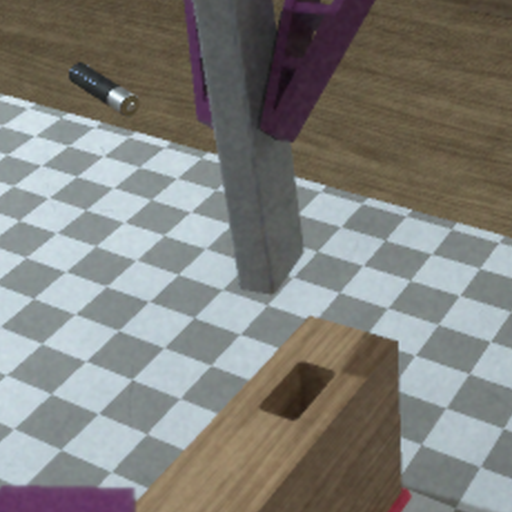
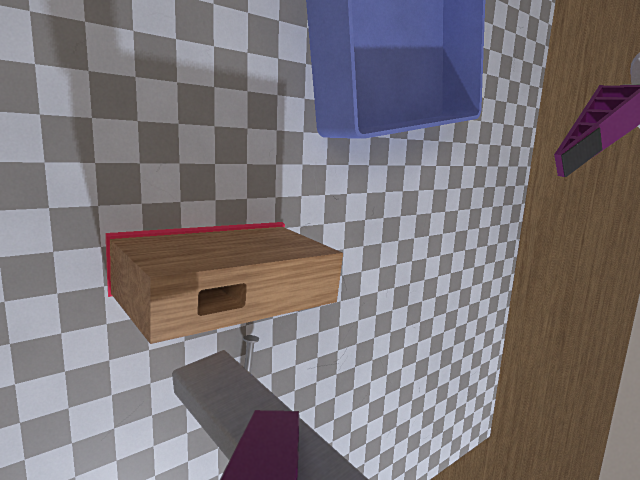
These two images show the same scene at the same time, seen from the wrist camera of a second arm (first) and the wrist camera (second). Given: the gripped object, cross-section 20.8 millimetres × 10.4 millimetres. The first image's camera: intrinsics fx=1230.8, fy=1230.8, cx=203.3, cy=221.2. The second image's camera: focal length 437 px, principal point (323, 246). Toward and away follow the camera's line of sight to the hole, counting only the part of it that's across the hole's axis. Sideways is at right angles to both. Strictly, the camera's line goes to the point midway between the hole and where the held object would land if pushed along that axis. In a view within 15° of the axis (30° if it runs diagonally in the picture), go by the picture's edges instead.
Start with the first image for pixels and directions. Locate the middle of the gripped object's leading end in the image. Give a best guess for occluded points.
(272, 269)

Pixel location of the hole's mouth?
(298, 390)

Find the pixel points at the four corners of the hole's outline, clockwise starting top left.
(300, 360), (338, 372), (295, 422), (256, 408)

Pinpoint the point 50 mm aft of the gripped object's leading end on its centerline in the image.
(248, 99)

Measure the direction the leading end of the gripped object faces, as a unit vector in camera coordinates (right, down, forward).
[0.15, 0.83, 0.53]

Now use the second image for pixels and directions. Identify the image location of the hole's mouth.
(222, 299)

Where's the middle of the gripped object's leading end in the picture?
(200, 371)

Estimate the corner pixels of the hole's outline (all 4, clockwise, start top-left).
(198, 290), (247, 282), (245, 307), (197, 316)

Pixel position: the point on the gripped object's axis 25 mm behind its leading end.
(237, 409)

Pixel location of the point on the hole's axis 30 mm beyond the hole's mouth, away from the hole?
(261, 329)

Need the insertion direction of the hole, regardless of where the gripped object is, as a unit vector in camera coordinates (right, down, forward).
[-0.63, -0.28, 0.73]

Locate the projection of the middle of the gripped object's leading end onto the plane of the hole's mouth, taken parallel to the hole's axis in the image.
(178, 346)

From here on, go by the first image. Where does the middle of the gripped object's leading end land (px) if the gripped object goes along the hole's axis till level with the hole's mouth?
(278, 333)

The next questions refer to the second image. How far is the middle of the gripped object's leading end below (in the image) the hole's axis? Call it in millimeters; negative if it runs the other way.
25

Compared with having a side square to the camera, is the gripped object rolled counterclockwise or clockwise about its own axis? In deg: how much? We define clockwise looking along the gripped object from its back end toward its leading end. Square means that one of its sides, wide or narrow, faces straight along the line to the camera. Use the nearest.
clockwise, 29.1°

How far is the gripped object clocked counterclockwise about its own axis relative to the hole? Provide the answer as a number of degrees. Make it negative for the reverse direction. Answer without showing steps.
7.0

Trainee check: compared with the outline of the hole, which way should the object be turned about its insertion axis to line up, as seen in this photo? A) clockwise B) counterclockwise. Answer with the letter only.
A

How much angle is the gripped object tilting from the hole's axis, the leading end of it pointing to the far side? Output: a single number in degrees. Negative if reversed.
-2.6
